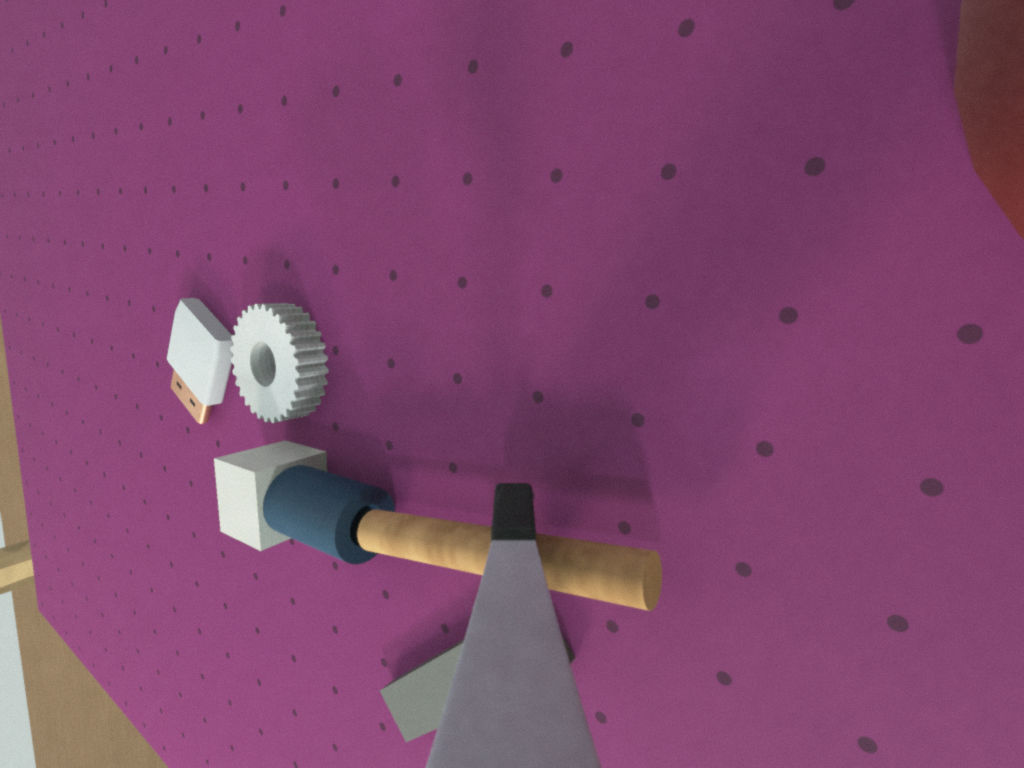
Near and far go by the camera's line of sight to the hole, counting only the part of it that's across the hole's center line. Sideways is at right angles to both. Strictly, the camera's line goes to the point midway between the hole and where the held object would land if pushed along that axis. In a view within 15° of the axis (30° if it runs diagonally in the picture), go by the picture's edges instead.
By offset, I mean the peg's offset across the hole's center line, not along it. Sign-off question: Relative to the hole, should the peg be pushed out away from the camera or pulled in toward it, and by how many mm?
Out away from the camera, 1 mm

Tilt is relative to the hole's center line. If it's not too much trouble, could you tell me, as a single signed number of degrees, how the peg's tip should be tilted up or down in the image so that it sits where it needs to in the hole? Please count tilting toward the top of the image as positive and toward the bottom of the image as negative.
+7°
